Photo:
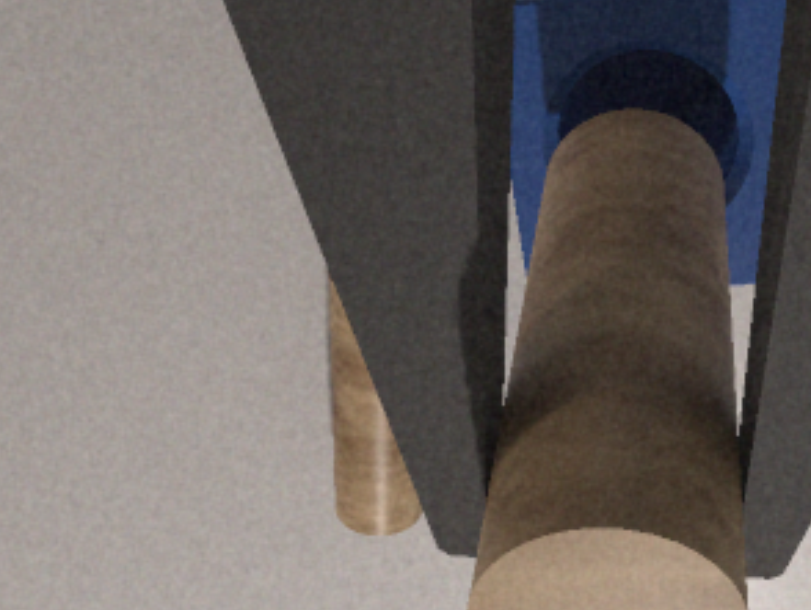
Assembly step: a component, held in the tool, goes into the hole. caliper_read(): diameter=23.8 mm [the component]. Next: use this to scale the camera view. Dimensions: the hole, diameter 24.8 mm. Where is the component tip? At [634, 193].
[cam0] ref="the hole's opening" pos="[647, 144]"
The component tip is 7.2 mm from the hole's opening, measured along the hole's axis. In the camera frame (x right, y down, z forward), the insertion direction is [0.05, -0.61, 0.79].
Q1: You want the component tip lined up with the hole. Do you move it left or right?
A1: Right

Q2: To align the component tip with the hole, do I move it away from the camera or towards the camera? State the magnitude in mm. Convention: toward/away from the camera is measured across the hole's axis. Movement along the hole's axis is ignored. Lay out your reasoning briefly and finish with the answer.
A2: Tip at [634, 193], hole at [647, 144]
Gap along the axis ≈ 7.2 mm
Pushed straight in, it lands at [636, 168]
Its miss has a component of 25.1 px away from the camera
Scale that way ≈ 6.78 px/mm
Offset = 25.1 / 6.78 = 3.7 mm
Answer: 3.7 mm towards

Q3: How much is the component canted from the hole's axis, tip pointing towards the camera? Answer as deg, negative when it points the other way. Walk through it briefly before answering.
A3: Tip at [634, 193]
50 mm back along its center line: [619, 438]
If it were straight, that would be at [612, 426]
The difference has a component of 11.2 px away from the camera
At about 7.84 px/mm, that's 11.2 / 7.84 = 1.4 mm
Its rear end leans asin(1.4 / 50) = 2° that way, so its tip points towards the camera
Answer: +2

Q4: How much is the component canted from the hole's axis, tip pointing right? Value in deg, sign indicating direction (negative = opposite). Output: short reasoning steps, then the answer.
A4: Tip at [634, 193]
50 mm back along its center line: [619, 438]
If it were straight, that would be at [612, 426]
The difference has a component of 7.6 px right
At about 10.03 px/mm, that's 7.6 / 10.03 = 0.8 mm
Its rear end leans asin(0.8 / 50) = 1° that way, so its tip points left
Answer: -1
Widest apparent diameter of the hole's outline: 183 px
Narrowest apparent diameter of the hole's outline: 169 px
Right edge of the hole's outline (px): [738, 152]
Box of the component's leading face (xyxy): [544, 109, 723, 269]
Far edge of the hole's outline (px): [640, 225]
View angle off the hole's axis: 25 degrees
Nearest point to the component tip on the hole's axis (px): [645, 168]
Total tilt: 2 degrees
